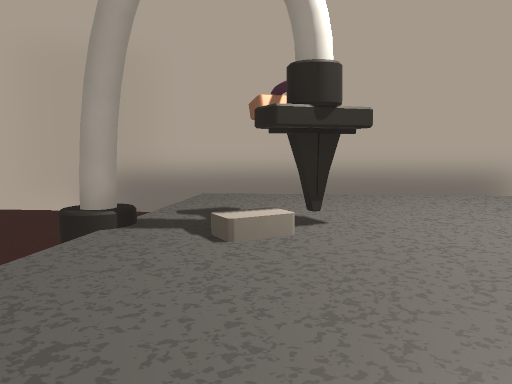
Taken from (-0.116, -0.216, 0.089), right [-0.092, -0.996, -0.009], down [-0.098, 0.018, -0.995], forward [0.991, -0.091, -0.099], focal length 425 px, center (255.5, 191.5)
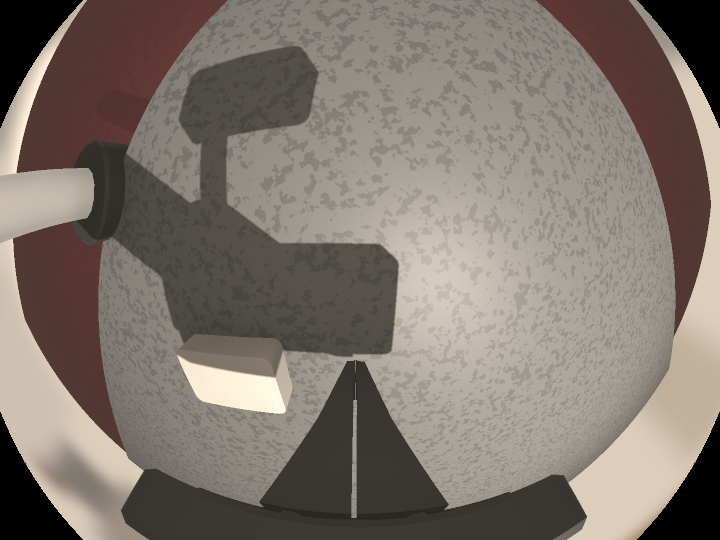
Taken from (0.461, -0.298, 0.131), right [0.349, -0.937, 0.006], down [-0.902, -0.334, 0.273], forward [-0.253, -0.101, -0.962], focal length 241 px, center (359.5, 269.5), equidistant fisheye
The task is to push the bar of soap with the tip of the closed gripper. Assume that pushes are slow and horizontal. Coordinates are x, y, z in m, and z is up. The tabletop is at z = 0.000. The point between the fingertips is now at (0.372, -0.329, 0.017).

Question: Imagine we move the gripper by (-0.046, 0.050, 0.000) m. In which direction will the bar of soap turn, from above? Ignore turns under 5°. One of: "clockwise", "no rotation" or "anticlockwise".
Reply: clockwise

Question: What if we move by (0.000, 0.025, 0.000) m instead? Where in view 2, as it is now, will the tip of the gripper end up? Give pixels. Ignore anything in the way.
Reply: (316, 357)
